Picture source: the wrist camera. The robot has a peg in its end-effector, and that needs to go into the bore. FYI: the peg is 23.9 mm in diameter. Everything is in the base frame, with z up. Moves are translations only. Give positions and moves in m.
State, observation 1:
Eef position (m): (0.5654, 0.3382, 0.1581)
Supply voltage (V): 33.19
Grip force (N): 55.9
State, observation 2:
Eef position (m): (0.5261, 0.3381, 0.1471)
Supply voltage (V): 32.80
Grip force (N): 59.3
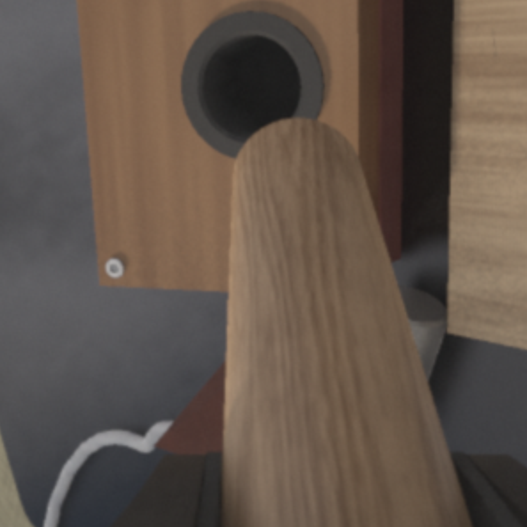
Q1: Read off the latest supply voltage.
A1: 32.80 V

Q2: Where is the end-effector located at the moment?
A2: (0.5261, 0.3381, 0.1471)

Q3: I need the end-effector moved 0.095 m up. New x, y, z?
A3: (0.5261, 0.3381, 0.2421)

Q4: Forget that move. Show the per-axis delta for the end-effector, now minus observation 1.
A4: (-0.0393, -0.0001, -0.0110)
